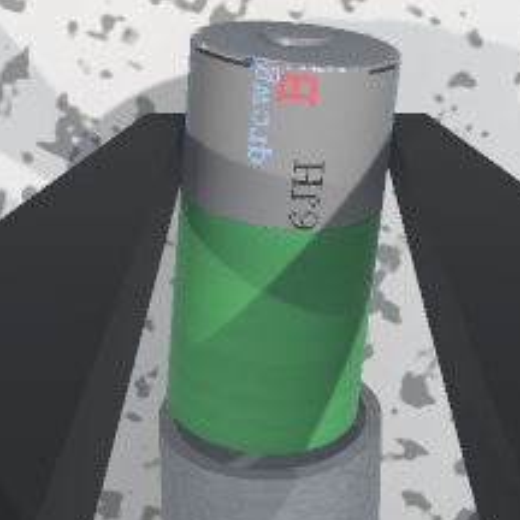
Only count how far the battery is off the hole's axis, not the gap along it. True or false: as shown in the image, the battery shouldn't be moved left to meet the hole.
True
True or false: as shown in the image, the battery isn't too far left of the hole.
False
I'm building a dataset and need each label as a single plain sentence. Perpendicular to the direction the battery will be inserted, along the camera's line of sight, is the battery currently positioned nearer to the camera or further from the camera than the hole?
It is positioned nearer to the camera.
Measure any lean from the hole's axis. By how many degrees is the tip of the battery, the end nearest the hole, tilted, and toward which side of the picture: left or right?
5° to the left
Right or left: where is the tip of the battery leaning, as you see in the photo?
left
